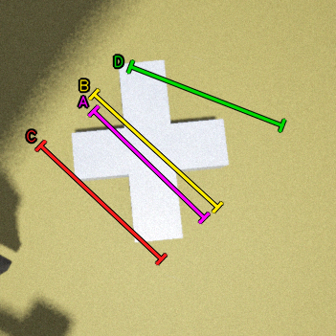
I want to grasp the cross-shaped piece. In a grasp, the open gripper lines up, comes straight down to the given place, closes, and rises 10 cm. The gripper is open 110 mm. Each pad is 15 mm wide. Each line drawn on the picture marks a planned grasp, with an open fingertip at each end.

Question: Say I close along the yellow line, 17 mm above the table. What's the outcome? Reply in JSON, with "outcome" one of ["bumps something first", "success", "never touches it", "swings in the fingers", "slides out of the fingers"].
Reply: {"outcome": "success"}
